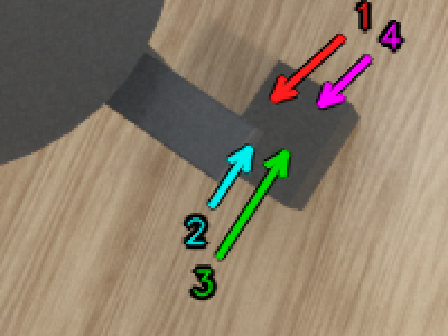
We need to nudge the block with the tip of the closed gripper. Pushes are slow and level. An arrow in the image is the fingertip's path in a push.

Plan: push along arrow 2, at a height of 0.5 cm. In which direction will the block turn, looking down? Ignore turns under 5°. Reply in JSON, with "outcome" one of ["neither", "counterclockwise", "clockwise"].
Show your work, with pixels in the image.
The push goes from [212, 205] to [248, 149].
In the image, it goes mostly up.
The center of mass is at [290, 137]. Projected to the push's height, it's at [296, 142].
The push's line passes left of the center of mass.
Pushing up, left of the center of mass, turns it clockwise.
Answer: {"outcome": "clockwise"}
